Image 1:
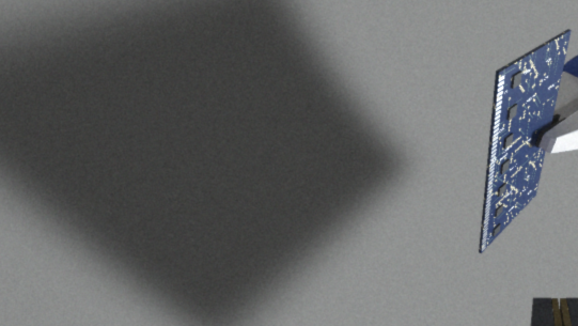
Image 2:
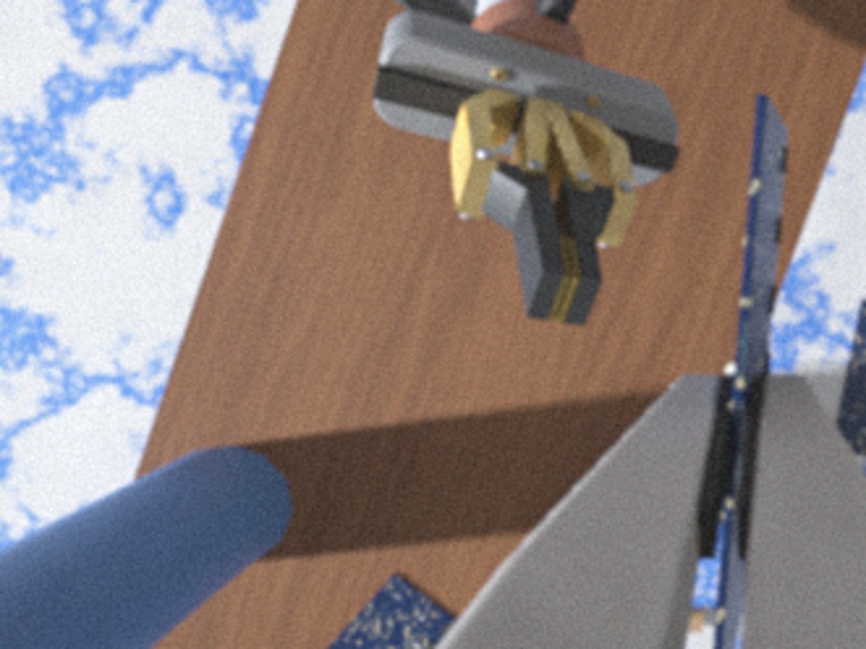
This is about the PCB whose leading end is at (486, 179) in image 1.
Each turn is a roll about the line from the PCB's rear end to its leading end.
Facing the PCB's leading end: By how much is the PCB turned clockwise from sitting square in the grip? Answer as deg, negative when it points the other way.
-5
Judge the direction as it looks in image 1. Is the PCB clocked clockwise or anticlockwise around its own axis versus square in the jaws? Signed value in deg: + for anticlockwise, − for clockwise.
5
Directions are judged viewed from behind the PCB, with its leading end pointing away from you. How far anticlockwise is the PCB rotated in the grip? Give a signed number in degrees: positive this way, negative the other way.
-5
